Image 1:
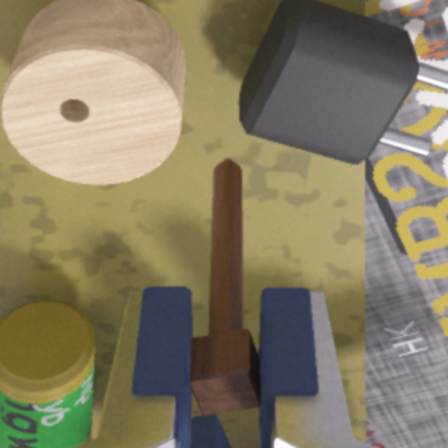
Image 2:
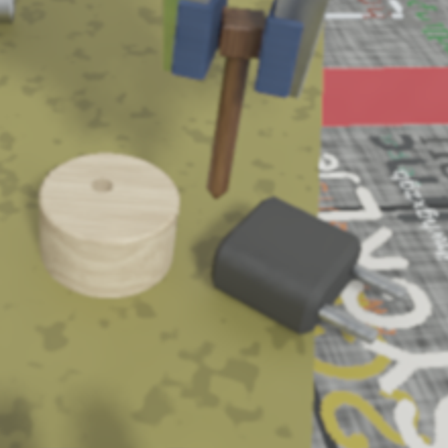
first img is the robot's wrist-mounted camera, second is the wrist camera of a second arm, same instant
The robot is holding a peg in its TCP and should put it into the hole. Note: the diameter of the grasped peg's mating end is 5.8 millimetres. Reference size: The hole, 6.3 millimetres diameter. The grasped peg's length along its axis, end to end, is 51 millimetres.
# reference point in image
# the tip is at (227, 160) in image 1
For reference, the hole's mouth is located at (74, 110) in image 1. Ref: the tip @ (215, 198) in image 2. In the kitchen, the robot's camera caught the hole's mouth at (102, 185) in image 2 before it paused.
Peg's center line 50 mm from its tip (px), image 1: (225, 388)
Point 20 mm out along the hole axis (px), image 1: (57, 179)
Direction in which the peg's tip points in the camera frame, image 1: [-0.01, -0.55, 0.84]
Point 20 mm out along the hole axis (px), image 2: (105, 125)
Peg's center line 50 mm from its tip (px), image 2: (244, 21)
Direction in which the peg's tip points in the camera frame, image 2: [-0.07, 0.78, 0.62]
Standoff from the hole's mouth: 8.9 mm
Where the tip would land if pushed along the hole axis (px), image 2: (211, 224)
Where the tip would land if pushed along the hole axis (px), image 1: (228, 130)
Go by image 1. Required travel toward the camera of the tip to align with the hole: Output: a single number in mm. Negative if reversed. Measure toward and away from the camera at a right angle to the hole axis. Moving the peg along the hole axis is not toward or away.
0.6
